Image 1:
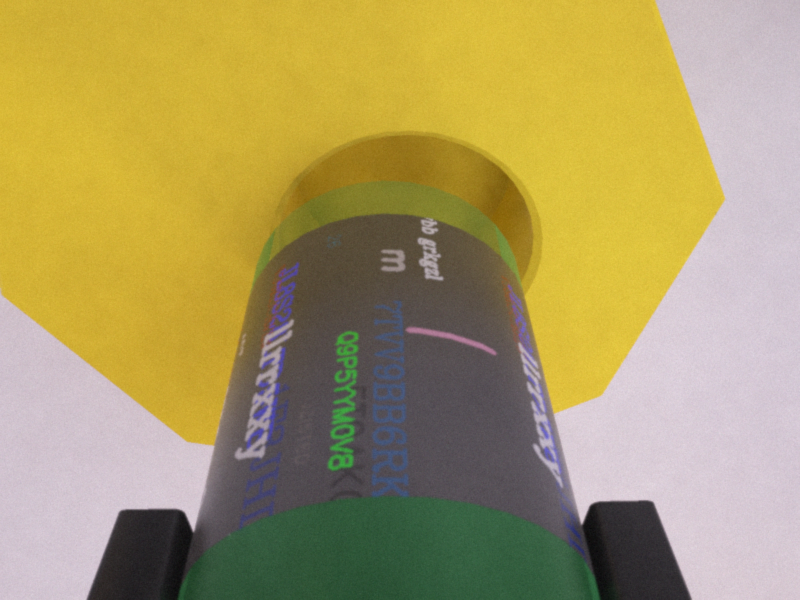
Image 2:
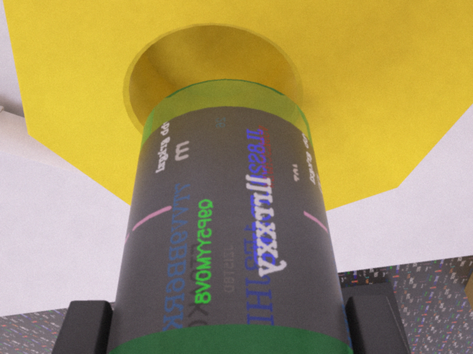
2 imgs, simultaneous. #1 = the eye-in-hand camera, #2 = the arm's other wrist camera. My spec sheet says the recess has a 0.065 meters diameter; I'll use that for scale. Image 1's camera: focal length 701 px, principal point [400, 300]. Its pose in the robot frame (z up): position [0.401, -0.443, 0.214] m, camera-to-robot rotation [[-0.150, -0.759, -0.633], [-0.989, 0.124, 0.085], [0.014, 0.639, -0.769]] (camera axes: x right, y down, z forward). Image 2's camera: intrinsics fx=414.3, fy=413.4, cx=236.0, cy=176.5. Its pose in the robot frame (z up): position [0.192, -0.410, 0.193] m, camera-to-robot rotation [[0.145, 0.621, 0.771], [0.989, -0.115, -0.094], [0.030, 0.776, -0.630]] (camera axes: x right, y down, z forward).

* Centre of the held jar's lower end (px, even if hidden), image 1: [387, 291]
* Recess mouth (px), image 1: [406, 256]
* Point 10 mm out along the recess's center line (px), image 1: [406, 280]
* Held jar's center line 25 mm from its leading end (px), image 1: [387, 367]
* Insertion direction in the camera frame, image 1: [-0.01, -0.64, 0.77]
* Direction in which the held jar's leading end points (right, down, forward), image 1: [-0.02, -0.63, 0.77]
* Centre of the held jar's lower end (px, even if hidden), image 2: [227, 142]
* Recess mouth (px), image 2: [213, 104]
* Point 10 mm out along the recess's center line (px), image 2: [213, 122]
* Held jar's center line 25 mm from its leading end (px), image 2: [227, 197]
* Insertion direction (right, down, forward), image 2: [-0.03, -0.78, 0.63]
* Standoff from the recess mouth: 17.6 mm
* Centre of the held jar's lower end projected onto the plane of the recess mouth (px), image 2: [226, 109]
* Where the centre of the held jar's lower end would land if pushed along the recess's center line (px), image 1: [387, 247]

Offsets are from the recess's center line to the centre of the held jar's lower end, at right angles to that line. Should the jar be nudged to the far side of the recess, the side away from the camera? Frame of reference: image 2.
No

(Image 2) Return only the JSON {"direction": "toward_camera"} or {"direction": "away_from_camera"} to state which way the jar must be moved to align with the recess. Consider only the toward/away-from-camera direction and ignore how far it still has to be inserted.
{"direction": "toward_camera"}

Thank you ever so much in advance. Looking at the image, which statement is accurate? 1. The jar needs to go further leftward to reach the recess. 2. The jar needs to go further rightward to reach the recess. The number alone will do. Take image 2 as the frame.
1

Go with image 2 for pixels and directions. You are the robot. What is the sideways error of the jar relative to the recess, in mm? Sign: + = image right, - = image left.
+4.8 mm

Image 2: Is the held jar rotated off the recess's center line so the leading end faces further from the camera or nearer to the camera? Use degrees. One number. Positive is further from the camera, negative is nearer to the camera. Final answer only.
0

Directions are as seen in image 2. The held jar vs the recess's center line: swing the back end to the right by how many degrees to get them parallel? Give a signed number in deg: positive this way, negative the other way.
0

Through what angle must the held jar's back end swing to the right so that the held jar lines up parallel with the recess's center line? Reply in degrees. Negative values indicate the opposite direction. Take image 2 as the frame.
0

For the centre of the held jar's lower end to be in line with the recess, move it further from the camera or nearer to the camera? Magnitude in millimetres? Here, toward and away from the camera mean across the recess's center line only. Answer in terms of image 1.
2.9 mm further

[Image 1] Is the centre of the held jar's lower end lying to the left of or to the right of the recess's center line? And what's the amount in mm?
4.7 mm left

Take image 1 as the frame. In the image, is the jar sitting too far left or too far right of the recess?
Left
